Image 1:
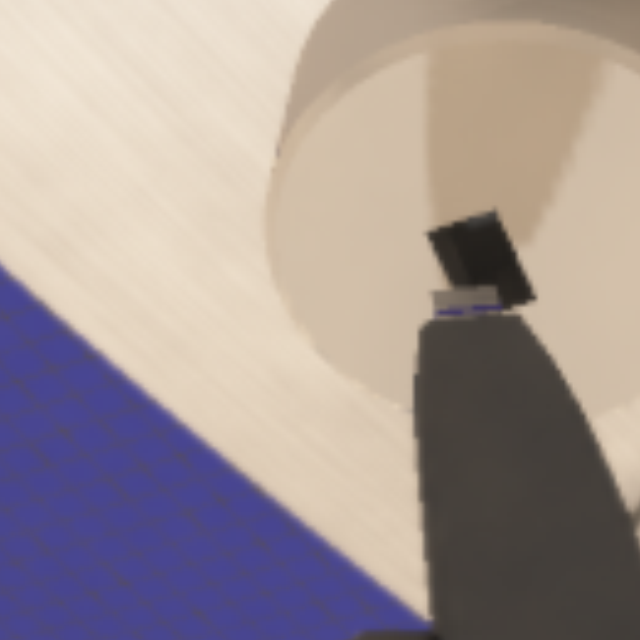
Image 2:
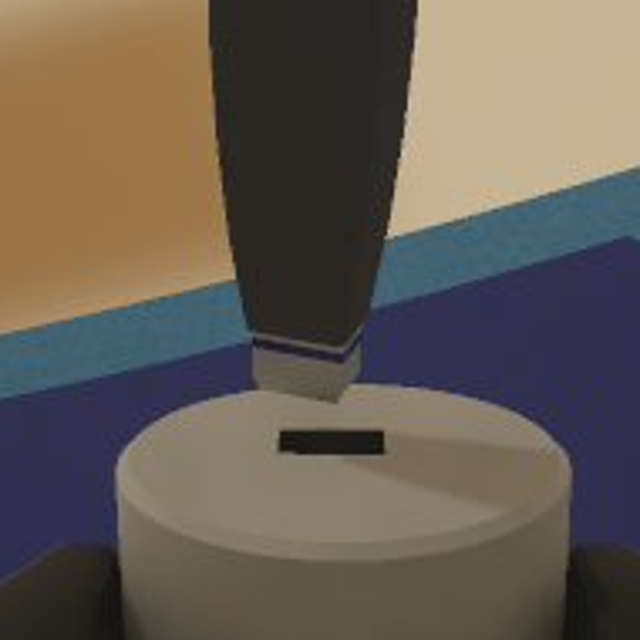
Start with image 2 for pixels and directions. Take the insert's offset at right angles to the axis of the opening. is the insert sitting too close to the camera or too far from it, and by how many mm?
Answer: too far from the camera, 2 mm

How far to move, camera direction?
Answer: 2 mm toward the camera.

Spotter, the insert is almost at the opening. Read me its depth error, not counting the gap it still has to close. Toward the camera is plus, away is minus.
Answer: -2 mm

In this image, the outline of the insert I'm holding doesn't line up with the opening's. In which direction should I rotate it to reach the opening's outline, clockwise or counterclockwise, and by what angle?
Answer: Counterclockwise, 19°.

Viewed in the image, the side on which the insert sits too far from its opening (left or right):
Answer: Left

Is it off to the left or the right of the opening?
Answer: left

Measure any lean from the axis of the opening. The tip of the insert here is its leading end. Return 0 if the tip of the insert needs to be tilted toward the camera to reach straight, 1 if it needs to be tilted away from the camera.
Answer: 0

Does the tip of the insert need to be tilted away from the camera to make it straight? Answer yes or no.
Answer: no

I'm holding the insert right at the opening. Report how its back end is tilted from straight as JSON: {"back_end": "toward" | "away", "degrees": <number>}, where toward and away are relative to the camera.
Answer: {"back_end": "toward", "degrees": 10}
